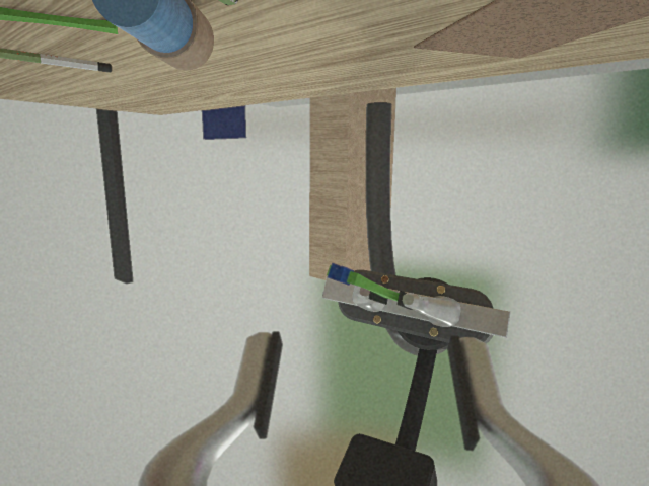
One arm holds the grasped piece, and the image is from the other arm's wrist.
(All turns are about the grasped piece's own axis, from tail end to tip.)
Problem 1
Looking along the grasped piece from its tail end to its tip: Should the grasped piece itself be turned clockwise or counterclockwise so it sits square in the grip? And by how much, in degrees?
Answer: Clockwise, 7.4°
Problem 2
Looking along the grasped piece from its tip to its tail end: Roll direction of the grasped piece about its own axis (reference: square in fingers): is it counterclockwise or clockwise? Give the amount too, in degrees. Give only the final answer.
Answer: Clockwise, 7.4°
